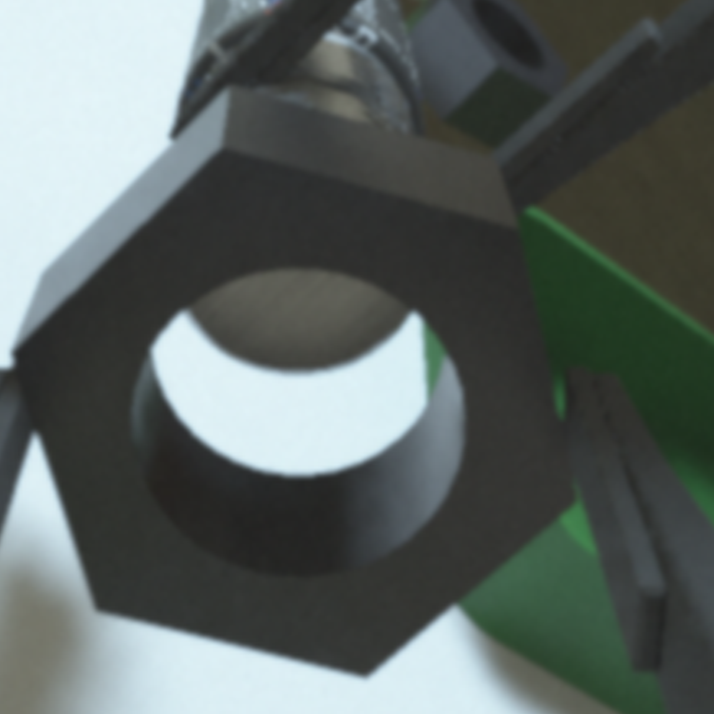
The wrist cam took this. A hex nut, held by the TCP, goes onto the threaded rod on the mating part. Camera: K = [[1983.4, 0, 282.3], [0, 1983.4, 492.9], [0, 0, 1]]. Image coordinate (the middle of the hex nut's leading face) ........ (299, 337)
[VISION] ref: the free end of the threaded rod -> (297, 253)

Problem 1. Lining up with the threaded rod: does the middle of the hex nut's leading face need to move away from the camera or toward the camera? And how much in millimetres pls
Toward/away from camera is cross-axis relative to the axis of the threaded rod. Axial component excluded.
Toward, 6 mm

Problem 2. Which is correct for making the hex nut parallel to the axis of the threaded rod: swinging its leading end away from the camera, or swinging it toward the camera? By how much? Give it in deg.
0.0°
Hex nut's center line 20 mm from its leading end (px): (298, 426)
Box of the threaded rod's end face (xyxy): [171, 129, 423, 371]
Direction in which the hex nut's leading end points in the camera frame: [0.01, -0.41, 0.91]
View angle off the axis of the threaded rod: 17.0°

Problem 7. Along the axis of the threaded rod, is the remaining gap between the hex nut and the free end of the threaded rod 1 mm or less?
No
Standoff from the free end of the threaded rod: 5 mm
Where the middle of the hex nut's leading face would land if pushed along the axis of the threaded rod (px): (299, 317)
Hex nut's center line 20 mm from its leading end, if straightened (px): (298, 426)
